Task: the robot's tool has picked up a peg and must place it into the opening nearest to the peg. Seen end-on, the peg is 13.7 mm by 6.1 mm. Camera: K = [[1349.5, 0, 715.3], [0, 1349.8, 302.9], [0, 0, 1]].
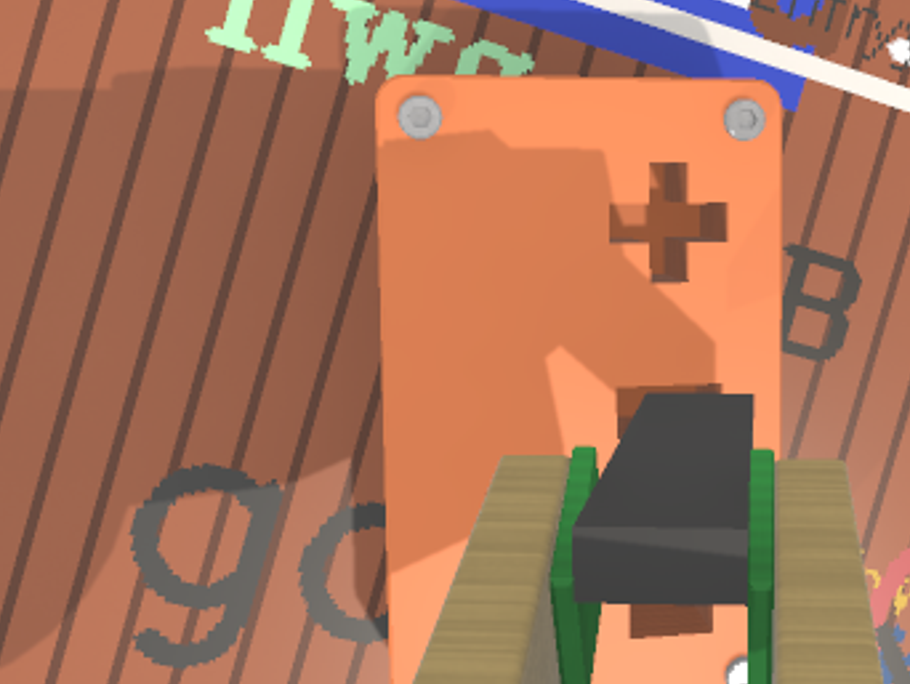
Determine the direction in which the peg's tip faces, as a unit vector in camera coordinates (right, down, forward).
[0.04, -0.09, 1.00]

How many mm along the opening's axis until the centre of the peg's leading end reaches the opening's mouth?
Hard to tell from nearly end-on: roughly 1 to 21 mm. A side view would settle it.

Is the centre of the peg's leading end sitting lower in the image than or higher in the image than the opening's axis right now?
higher

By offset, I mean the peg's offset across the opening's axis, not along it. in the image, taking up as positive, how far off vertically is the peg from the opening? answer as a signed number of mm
+1 mm

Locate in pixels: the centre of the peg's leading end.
x=700, y=416

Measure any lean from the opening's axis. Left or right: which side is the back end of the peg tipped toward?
Left

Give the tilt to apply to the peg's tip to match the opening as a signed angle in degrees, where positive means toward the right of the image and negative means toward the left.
-15.1°

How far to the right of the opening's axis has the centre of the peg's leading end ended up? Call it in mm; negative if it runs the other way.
2

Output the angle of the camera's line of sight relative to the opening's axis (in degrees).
14.7 deg

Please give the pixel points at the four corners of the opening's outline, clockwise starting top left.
x=616, y=387, x=722, y=383, x=722, y=434, x=616, y=439

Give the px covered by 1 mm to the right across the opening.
7.3

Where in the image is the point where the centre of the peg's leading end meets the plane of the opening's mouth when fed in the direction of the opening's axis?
x=682, y=403

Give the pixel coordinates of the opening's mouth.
x=670, y=411
